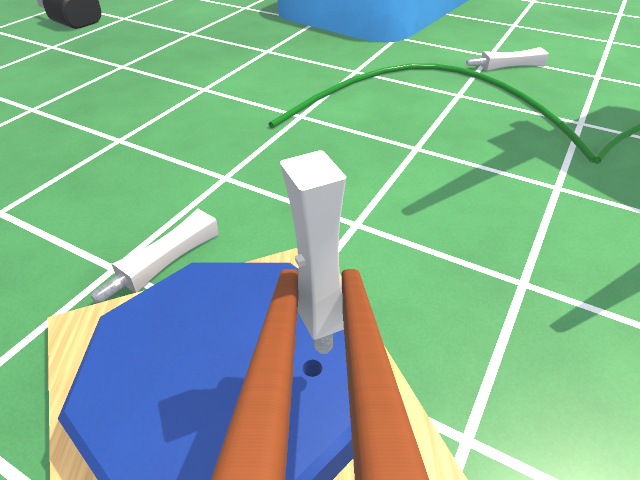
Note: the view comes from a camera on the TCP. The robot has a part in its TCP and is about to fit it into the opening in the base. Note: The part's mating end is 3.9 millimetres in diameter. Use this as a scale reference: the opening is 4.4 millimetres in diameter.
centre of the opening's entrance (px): [312, 368]
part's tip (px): [323, 349]
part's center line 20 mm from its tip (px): [319, 279]
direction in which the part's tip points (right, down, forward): [0.05, 0.77, 0.64]
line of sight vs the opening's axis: 34°
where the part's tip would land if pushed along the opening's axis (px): [323, 375]
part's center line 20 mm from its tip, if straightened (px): [324, 282]

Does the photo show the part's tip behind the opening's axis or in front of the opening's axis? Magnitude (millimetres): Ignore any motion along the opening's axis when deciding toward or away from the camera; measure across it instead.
1.9 mm in front

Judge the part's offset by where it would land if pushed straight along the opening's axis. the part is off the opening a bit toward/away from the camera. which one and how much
toward, 1.9 mm

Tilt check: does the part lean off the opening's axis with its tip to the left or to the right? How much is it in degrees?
3° right

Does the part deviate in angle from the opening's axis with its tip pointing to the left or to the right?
right

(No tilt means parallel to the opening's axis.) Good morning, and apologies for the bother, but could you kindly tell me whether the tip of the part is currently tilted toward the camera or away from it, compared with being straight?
Toward

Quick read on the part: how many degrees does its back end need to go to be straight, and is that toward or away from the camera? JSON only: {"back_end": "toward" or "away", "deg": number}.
{"back_end": "toward", "deg": 2}
